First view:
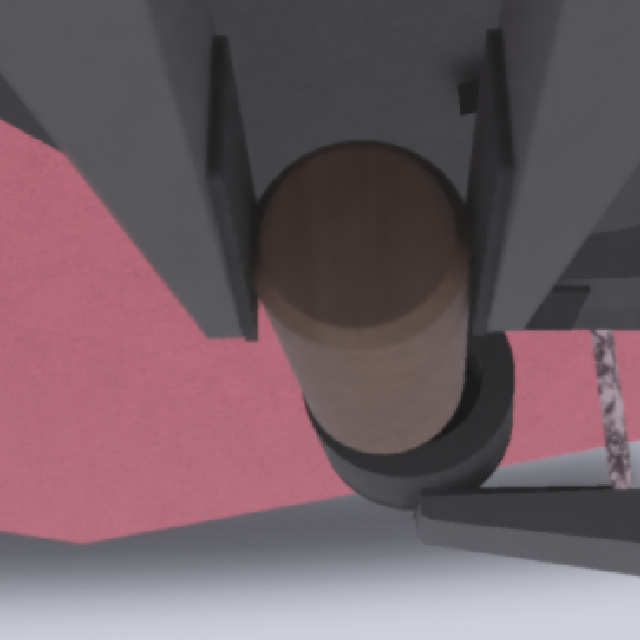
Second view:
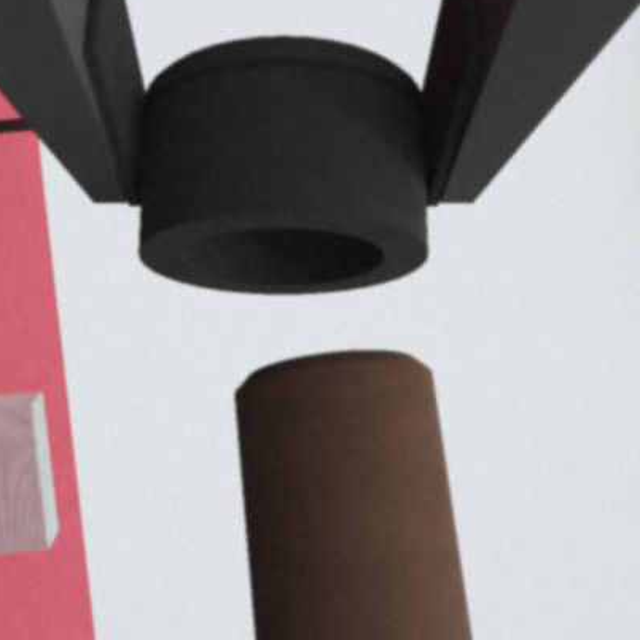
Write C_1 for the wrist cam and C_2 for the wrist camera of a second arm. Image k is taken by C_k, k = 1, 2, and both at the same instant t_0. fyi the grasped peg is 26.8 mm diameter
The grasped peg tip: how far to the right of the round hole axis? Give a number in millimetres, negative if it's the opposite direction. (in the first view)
-4.2
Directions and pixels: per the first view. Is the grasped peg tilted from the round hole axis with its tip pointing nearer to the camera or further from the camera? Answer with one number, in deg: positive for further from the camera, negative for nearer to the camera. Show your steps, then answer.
Tip at (383, 378)
50 mm back along its center line: (363, 267)
If it were straight, that would be at (347, 232)
The difference has a component of 36.6 px nearer to the camera
At about 7.0 px/mm, that's 36.6 / 7.0 = 5.2 mm
Its back end leans asin(5.2 / 50) = 6° that way, so its tip points further from the camera
So: +6
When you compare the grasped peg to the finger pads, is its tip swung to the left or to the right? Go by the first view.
right
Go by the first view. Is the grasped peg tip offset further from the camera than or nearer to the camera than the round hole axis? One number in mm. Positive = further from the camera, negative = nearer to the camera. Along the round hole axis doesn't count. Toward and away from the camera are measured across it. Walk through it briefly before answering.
The first view: tip at (383, 378), round hole at (407, 374)
The second view: tip at (331, 370), round hole at (283, 259)
Let g be the gap along the axis, d the offset away from the first view's camera, and s the offset to the right in the first view
s ≈ -4.2 mm
In the first view it looks 0.0 mm out along the axis: 0.38 g + 0.92 d + 0.03 s = 0.0
In the second view it looks 15.0 mm out along the axis: 0.96 g + 0.05 d - 0.28 s = 15.0
Solving: g = 14.7 mm, d = -5.9 mm
So: -5.9
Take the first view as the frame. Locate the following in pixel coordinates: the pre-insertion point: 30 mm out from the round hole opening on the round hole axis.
(393, 303)
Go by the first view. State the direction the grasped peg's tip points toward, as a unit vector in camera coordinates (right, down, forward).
[0.06, 0.27, 0.96]
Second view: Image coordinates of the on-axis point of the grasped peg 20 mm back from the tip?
(349, 522)
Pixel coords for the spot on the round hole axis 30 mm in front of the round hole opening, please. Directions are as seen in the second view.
(283, 484)
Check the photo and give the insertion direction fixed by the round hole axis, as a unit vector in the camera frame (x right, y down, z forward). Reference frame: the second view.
[0.00, -0.96, 0.29]
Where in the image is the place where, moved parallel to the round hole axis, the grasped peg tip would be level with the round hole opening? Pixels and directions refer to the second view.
(330, 266)
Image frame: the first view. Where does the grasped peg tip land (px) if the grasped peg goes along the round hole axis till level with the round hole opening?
(391, 408)
